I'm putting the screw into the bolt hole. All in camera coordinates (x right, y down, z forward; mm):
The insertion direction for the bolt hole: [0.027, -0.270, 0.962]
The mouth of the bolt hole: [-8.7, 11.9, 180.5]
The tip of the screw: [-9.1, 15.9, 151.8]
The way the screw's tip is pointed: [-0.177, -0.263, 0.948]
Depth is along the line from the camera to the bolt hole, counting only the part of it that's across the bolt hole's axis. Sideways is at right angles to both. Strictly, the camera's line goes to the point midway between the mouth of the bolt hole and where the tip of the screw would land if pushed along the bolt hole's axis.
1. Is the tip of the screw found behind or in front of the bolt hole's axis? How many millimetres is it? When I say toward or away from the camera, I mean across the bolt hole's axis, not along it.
in front, 3.9 mm

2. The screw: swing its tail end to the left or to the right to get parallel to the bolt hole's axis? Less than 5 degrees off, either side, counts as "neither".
left

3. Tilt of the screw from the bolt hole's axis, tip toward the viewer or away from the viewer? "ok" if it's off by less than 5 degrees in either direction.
ok
